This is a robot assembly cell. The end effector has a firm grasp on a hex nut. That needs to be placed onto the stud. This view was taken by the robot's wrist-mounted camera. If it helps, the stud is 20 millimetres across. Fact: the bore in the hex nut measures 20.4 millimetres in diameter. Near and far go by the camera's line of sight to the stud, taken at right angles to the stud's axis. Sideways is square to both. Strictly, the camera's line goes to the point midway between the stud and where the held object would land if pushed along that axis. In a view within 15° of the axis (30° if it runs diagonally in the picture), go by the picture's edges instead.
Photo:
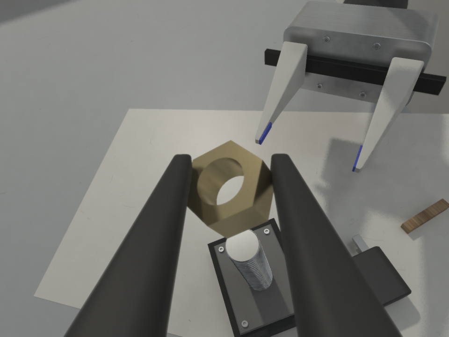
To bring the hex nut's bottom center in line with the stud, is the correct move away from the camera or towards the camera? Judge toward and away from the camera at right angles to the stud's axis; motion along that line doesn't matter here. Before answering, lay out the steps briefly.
Bottom at [237, 197], stud at [242, 244]
Gap along the axis ≈ 44.1 mm
Pushed straight on, it lands at [252, 233]
Its miss has a component of 5.6 px away from the camera
Scale that way ≈ 1.74 px/mm
Offset = 5.6 / 1.74 = 3.2 mm
Final answer: Towards

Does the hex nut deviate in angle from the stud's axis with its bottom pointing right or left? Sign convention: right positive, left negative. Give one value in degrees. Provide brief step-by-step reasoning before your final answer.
Bottom at [237, 197]
10 mm back along its center line: [227, 187]
If it were straight, that would be at [233, 185]
The difference has a component of 5.7 px left
At about 2.46 px/mm, that's 5.7 / 2.46 = 2.3 mm
Its top leans asin(2.3 / 10) = 13° that way, so its bottom points right
Final answer: 13
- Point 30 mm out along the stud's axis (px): [230, 223]
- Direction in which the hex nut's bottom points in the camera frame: [0.44, 0.45, 0.77]
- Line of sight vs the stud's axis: 21°
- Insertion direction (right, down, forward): [0.22, 0.53, 0.82]
